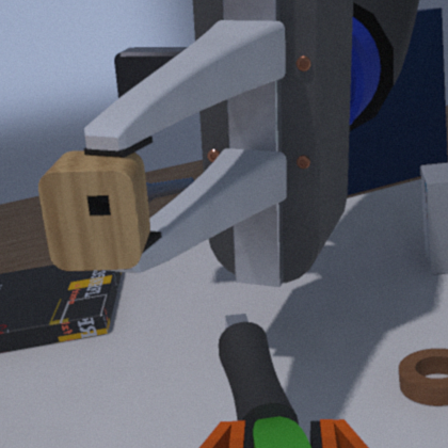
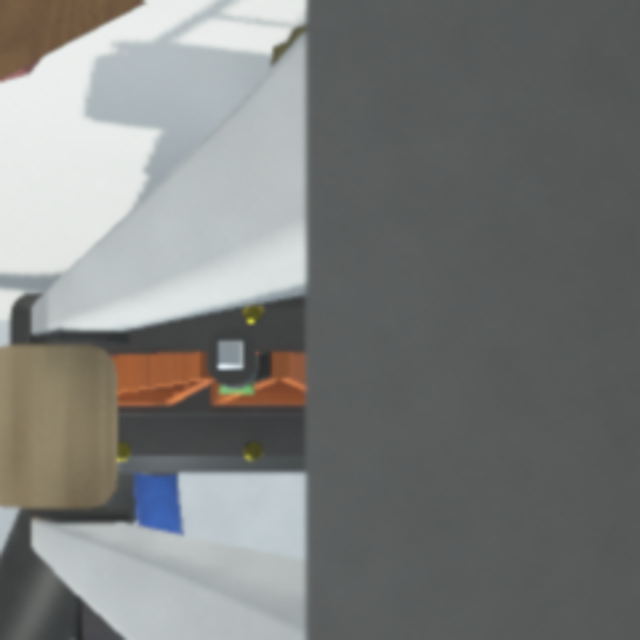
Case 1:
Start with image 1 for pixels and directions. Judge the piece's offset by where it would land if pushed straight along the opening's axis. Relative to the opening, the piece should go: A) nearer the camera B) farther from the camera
A

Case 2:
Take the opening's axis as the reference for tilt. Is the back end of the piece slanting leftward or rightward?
It slants rightward.

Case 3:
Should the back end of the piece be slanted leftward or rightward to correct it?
It should be slanted leftward.

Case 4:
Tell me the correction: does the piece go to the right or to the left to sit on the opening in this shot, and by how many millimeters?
To the left, 31 millimeters
